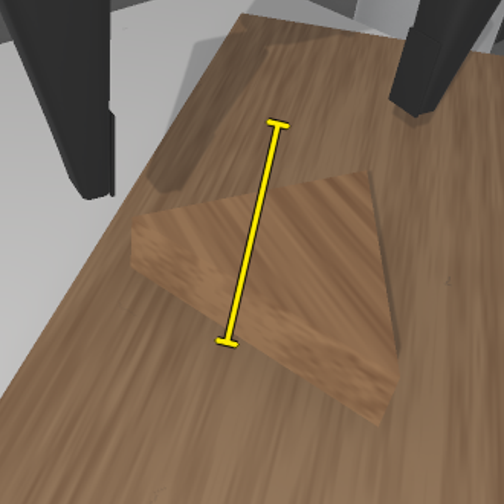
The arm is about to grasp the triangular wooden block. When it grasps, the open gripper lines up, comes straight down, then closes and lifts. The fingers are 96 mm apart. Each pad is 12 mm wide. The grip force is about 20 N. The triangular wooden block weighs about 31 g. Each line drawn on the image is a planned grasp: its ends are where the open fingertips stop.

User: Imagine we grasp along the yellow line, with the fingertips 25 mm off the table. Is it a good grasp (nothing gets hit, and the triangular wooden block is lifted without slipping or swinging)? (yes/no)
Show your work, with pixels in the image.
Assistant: Open fingertips: [226, 342] and [278, 124]
Way in: clear.
Between the pads: nothing. They close 6 mm short of it.
Answer: no
